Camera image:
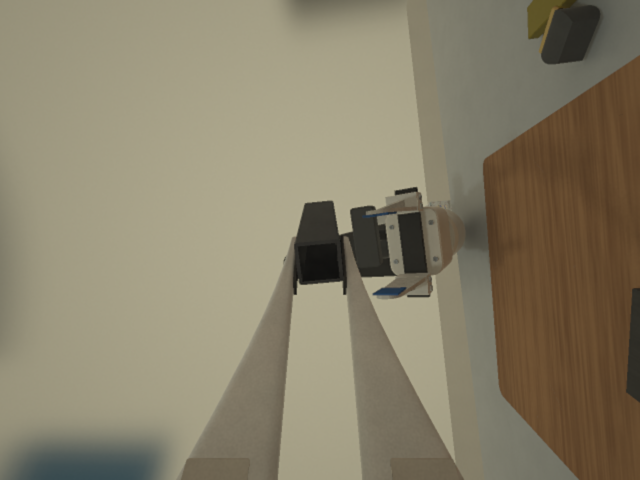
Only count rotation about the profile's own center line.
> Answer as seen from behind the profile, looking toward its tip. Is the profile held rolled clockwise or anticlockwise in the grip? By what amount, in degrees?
anticlockwise, 6°

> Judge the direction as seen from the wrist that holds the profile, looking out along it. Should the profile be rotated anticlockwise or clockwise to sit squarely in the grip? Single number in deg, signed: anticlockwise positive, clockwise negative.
-6

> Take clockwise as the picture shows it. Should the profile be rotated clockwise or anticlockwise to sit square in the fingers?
clockwise
